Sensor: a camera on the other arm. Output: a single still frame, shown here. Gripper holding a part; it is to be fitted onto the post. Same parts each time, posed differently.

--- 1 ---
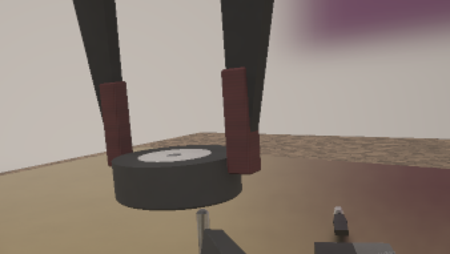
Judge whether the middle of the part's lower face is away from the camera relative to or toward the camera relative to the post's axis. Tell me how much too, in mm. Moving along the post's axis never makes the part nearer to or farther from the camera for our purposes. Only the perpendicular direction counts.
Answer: toward, 3 mm
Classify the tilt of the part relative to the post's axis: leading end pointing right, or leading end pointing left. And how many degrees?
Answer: 0°
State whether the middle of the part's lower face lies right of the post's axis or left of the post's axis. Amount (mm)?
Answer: left, 8 mm
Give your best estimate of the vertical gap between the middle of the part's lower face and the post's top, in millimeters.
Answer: 7 mm

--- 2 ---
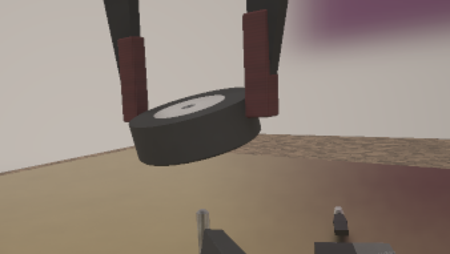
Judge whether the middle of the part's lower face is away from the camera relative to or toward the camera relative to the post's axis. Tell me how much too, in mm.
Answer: away, 4 mm
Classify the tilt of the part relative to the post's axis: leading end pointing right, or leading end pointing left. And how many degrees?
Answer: right, 10°
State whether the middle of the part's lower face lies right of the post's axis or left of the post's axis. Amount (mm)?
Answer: 0 mm
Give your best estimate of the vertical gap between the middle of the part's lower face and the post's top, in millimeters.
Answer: 23 mm

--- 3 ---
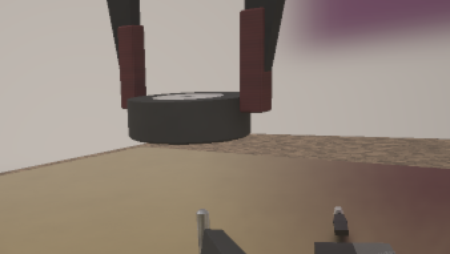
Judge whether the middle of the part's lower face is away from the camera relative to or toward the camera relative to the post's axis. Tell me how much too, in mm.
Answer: away, 8 mm
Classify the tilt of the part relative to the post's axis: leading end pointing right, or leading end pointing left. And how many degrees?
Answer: left, 3°
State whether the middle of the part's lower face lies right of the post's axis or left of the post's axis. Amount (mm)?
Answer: left, 3 mm
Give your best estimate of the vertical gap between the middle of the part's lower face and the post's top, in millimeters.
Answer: 26 mm

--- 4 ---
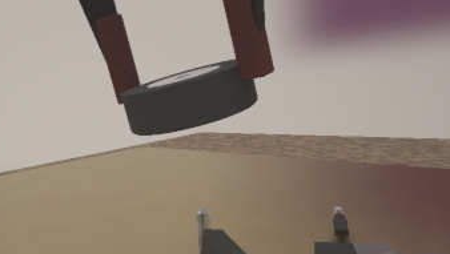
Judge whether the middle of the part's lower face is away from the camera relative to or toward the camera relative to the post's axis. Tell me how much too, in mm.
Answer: toward, 1 mm
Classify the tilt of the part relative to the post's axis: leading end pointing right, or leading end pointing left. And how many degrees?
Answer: right, 9°
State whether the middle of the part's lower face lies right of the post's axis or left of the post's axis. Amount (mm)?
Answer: left, 1 mm
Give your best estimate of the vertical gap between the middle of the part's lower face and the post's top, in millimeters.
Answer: 33 mm

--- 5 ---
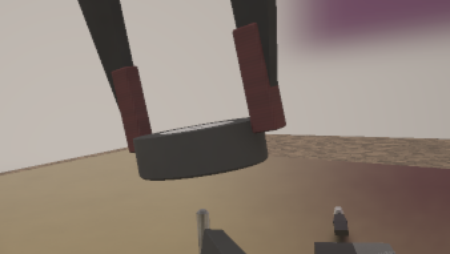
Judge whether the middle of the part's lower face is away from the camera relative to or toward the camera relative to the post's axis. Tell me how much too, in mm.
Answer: toward, 3 mm
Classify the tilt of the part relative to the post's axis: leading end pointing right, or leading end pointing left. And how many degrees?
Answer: right, 5°
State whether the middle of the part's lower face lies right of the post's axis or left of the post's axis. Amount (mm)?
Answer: right, 1 mm
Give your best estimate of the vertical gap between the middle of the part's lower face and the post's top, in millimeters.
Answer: 15 mm
